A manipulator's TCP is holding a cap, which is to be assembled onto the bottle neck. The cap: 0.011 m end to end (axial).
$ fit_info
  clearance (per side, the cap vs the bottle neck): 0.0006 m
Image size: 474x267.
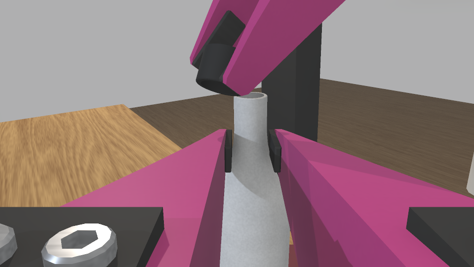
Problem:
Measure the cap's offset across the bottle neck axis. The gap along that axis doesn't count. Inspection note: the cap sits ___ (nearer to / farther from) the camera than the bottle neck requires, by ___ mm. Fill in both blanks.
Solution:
Nearer to, 7 mm
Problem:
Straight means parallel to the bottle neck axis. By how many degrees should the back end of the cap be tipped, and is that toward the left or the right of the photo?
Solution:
15°, toward the left.
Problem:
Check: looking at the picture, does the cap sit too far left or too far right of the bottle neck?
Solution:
Too far left
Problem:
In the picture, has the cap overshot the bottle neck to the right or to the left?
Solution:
It has overshot to the left.
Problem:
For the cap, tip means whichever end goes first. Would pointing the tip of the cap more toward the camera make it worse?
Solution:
Yes
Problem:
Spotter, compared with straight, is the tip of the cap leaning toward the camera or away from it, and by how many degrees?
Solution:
Toward the camera, 26°
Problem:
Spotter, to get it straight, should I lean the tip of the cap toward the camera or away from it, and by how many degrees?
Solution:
Away from the camera, 26°
